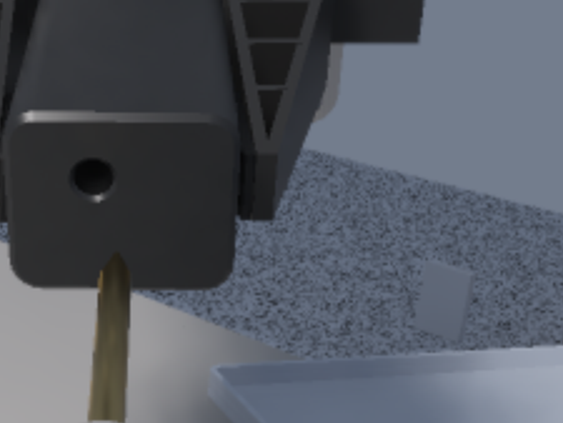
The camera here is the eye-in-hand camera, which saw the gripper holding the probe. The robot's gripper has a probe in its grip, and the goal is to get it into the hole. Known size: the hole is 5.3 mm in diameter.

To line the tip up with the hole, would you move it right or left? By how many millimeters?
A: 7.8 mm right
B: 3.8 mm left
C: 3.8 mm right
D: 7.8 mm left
B
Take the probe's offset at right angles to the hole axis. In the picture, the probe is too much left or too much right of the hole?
Too much right
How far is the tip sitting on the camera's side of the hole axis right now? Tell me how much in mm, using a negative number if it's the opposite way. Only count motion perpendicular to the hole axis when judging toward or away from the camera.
-2.2
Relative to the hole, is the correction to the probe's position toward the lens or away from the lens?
Toward the lens
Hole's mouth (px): (93, 179)
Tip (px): (117, 253)
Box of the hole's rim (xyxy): [73, 161, 113, 197]
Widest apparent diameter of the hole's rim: 40 px
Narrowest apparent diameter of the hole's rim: 35 px
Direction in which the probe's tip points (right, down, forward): [0.02, -0.53, 0.85]
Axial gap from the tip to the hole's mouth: 14.8 mm
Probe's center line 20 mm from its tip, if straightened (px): (111, 345)
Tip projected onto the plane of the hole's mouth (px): (120, 197)
